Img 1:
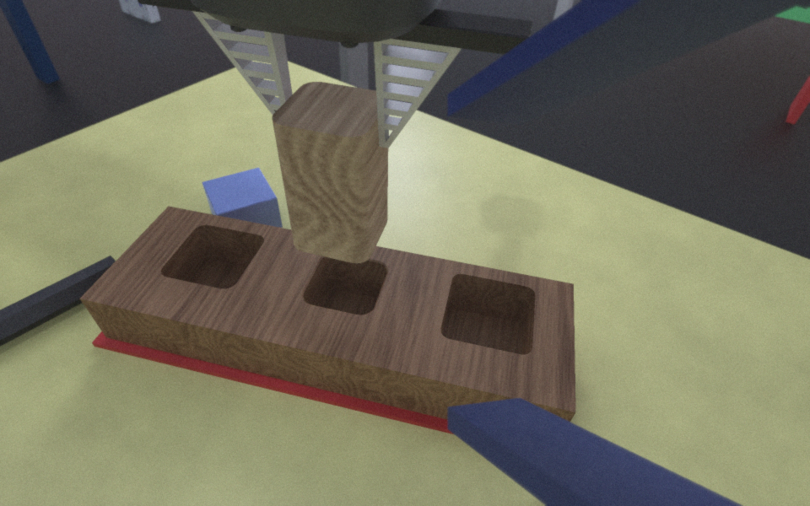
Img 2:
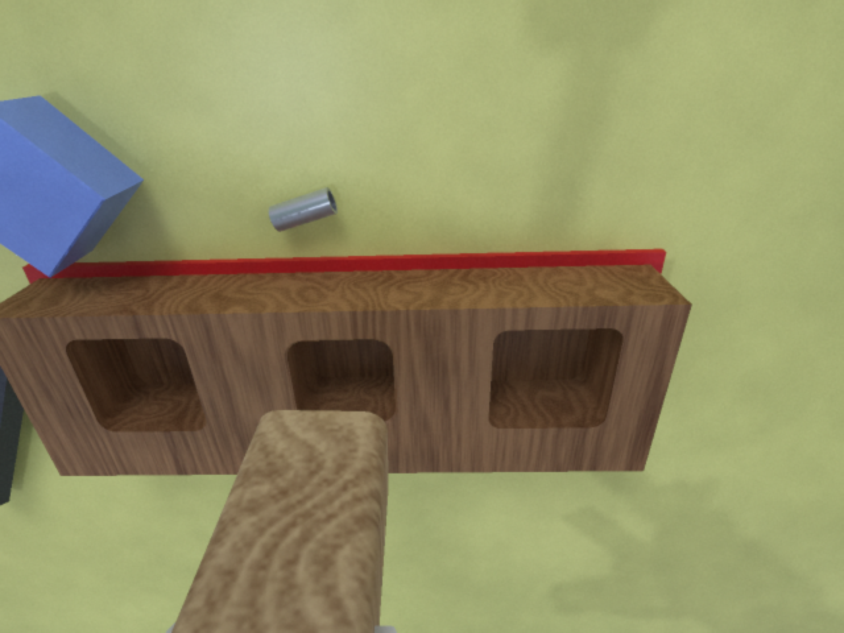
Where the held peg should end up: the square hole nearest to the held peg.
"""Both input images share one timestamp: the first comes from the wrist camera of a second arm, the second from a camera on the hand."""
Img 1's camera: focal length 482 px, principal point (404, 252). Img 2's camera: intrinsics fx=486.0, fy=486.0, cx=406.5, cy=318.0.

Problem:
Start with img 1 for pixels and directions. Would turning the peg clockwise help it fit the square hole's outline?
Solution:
No.
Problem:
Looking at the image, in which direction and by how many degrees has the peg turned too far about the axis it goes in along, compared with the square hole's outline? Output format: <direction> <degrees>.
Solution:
clockwise 2.1
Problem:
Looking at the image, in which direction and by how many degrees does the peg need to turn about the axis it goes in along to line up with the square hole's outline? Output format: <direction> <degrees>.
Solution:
counterclockwise 2.1
